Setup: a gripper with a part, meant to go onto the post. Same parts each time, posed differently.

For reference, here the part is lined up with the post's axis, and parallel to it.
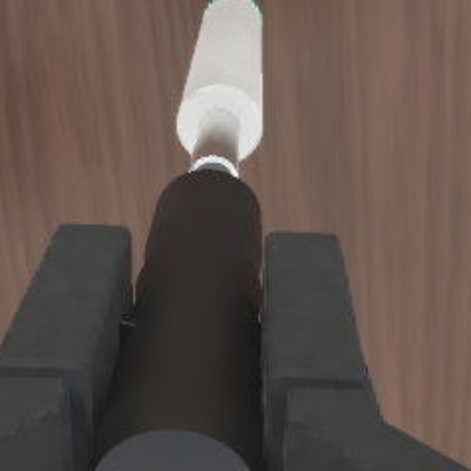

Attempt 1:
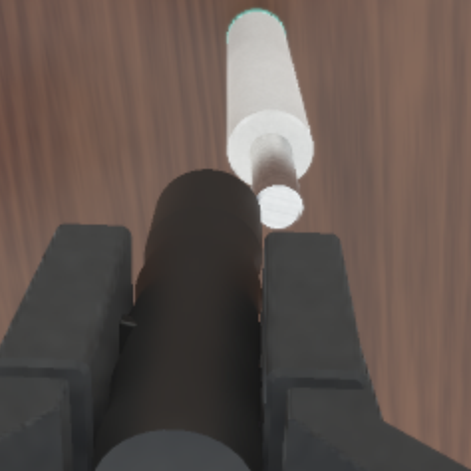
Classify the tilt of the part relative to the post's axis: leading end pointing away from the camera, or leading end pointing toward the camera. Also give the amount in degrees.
0°
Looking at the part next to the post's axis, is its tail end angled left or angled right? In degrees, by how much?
Left, 2°

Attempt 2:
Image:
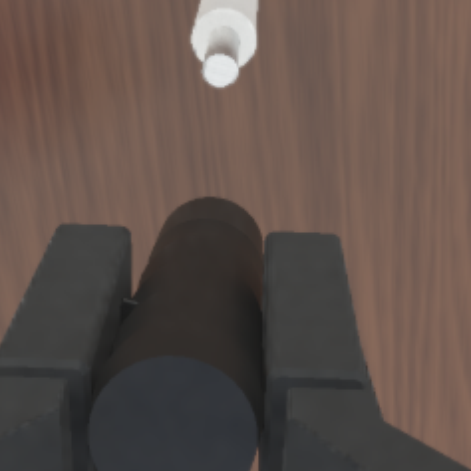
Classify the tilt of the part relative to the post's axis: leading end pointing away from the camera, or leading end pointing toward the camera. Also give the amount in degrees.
Away, 14°
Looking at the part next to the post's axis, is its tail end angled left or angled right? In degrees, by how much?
Left, 2°

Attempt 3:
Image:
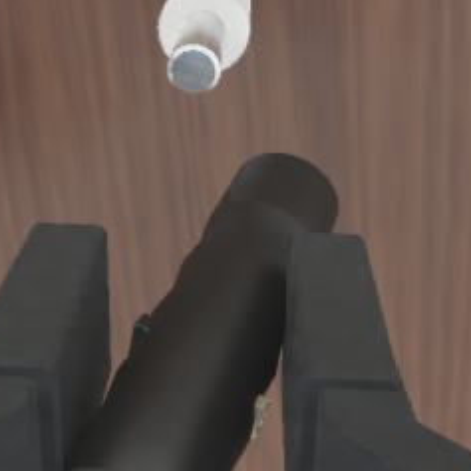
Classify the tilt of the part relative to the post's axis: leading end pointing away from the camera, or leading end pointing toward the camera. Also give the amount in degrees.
Toward, 12°
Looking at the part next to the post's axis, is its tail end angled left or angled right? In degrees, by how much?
Left, 18°

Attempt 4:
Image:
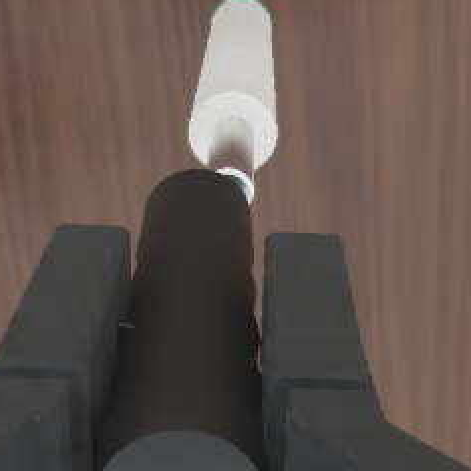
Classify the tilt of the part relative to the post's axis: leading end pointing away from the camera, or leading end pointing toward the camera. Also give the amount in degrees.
0°
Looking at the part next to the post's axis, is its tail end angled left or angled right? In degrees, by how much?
Right, 2°

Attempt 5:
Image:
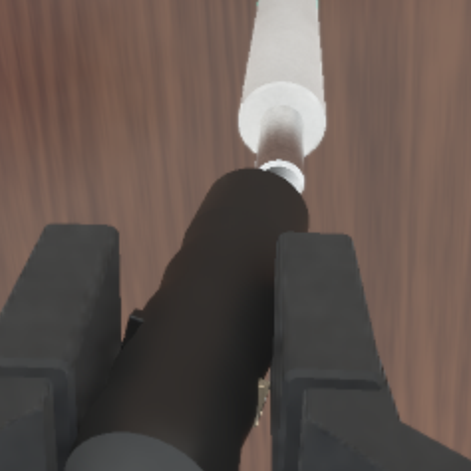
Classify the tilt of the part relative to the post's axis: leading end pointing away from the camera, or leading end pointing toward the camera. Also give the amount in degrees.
Away, 1°
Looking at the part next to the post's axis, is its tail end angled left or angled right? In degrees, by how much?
Left, 9°

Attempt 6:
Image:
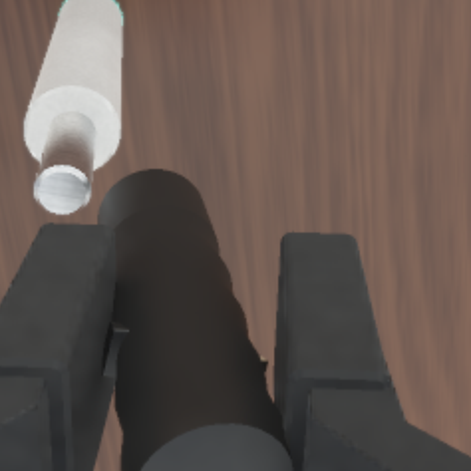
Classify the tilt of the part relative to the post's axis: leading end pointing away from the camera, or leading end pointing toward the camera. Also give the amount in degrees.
0°
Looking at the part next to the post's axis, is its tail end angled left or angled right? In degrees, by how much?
Right, 4°

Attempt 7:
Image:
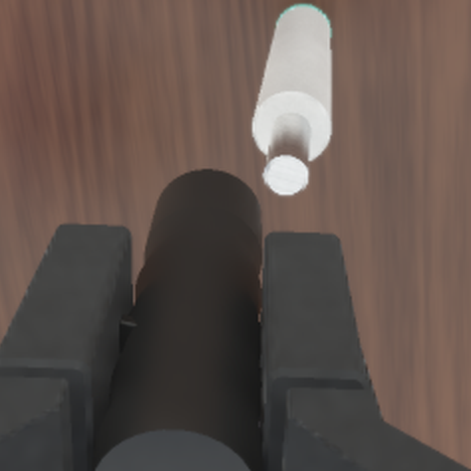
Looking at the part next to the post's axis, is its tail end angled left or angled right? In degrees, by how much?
Right, 5°
